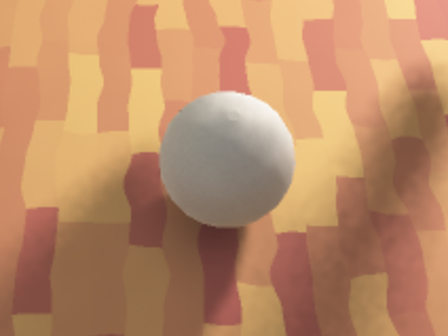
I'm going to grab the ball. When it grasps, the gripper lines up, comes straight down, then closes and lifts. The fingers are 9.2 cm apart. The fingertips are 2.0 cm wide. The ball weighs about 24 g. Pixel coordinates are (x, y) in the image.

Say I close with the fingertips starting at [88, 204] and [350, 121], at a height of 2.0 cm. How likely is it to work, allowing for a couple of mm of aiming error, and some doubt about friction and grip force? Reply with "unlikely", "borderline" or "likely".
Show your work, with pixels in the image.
Way in: clear.
The fingers overlap it by 2.3 cm from their tips.
Width at the pads: 4.2 cm
Once gripped, the pads press on it head-on.
Weight: about 24 g
Center of mass: [226, 159], 0.1 cm horizontally from the middle of where it's gripped
The pads can hold that.
Answer: likely
